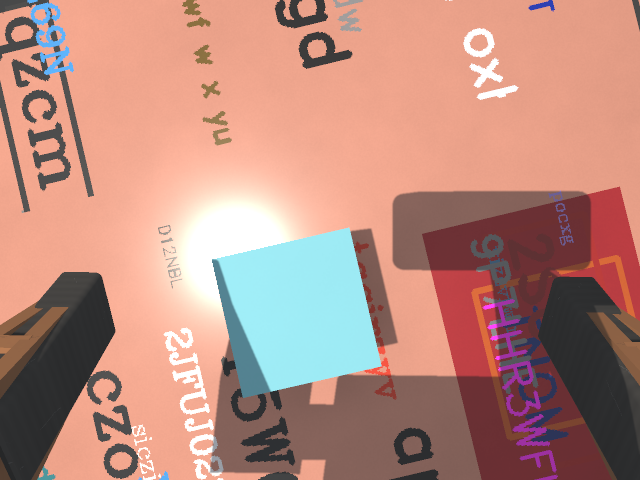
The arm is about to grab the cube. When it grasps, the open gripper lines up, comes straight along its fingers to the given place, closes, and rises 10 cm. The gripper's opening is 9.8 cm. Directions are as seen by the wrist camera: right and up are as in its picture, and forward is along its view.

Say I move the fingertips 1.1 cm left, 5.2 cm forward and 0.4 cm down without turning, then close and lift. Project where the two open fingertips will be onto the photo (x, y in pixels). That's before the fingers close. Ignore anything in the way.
(143, 297) and (440, 300)

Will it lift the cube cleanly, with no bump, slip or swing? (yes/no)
no

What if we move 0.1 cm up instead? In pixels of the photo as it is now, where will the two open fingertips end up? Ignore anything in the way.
(109, 300) and (544, 304)

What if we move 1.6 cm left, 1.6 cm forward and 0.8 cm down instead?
(72, 326) and (452, 330)

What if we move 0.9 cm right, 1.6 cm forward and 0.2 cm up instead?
(170, 286) and (553, 290)

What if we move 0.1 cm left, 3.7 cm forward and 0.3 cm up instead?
(156, 279) and (484, 282)
